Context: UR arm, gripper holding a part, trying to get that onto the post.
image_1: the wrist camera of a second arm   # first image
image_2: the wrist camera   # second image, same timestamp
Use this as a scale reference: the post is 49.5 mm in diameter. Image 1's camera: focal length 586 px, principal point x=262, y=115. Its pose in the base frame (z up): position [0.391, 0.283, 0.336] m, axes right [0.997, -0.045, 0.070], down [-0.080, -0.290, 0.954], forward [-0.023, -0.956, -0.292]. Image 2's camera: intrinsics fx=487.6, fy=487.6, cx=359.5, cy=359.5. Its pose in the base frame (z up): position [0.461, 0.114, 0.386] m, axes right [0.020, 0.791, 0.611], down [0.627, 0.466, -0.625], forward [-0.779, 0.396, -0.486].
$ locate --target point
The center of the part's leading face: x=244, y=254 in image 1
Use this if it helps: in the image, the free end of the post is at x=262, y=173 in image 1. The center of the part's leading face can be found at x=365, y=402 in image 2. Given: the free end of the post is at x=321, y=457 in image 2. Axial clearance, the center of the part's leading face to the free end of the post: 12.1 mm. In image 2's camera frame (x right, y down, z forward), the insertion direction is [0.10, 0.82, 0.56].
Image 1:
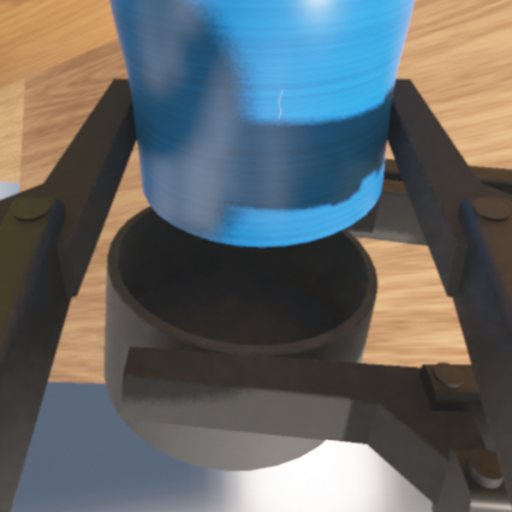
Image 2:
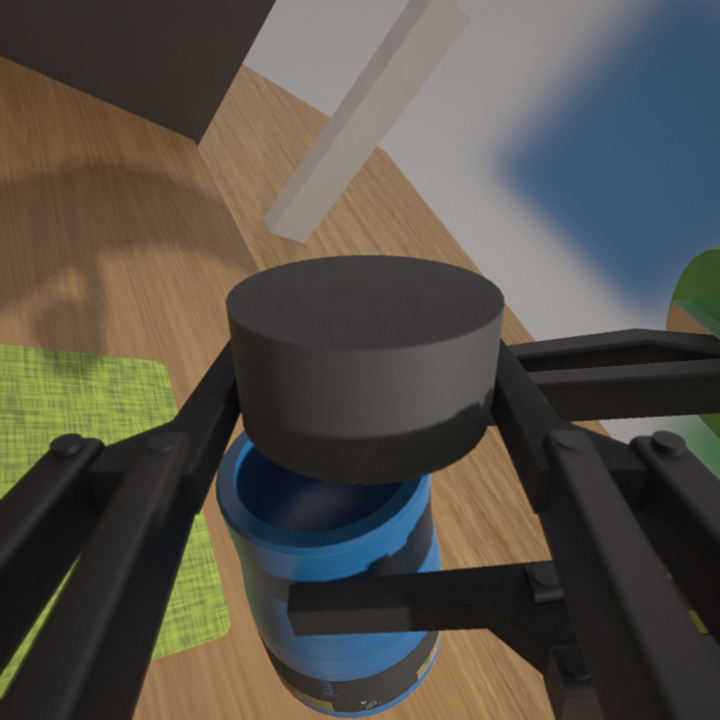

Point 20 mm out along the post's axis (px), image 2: x=308, y=389
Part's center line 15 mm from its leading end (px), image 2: x=364, y=341
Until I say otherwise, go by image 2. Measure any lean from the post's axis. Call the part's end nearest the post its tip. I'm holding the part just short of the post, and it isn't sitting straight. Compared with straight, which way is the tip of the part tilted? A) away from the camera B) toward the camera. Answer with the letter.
B
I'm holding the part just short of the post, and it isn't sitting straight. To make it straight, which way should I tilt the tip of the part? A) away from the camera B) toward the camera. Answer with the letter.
A
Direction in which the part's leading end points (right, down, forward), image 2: [0.01, 0.89, 0.46]
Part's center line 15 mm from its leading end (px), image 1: x=237, y=315
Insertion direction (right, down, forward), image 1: [0.00, -0.90, -0.44]
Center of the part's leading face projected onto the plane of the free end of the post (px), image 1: x=244, y=205
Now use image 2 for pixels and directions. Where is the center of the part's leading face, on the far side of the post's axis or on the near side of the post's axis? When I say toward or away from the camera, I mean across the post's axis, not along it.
Far side
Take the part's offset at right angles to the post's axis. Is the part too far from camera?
Yes
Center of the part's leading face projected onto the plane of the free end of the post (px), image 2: x=370, y=442
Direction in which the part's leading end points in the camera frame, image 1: [0.12, -0.93, -0.36]
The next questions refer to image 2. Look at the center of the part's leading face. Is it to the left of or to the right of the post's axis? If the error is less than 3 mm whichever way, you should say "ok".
Right
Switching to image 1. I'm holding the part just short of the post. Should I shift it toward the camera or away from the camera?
I should shift it away from the camera.
